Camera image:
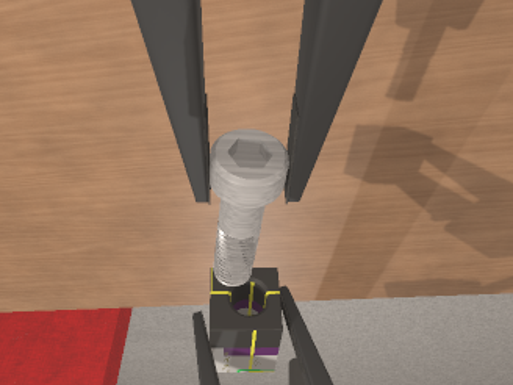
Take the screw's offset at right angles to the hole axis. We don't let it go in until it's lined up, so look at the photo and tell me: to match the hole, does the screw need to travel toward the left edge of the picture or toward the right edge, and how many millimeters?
Toward the right edge, 7.9 mm

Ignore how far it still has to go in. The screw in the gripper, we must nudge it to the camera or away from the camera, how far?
Away from the camera, 3.6 mm.

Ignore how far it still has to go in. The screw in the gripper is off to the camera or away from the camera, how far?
To the camera, 3.6 mm.

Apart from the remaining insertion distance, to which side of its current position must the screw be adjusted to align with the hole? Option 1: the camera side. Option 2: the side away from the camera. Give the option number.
2

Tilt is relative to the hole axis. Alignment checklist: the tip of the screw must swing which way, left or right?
right

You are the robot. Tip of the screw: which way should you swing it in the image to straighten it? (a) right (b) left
a

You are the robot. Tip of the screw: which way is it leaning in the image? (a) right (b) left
b
